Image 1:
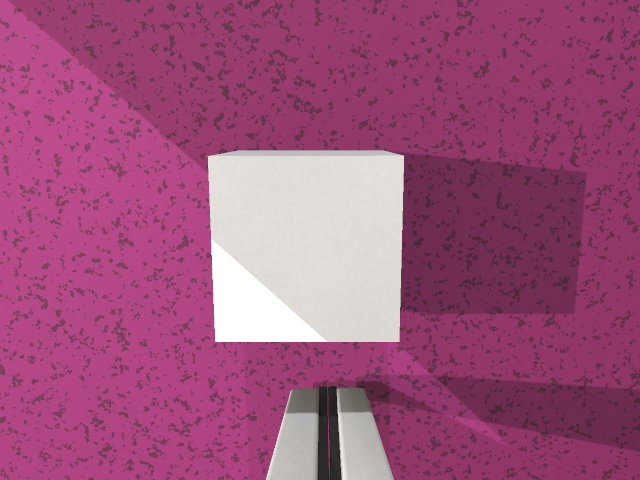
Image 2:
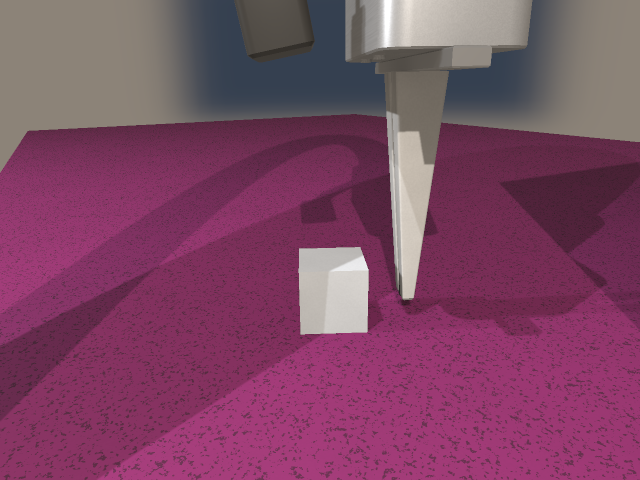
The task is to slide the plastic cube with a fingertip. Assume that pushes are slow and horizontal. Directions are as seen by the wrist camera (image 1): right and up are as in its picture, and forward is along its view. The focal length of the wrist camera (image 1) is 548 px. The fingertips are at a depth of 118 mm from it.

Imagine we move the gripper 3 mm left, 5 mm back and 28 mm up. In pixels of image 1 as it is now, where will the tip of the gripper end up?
(315, 271)

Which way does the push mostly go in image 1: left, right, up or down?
up

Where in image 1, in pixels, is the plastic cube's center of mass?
(308, 234)

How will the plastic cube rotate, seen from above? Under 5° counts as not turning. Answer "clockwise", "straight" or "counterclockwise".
straight
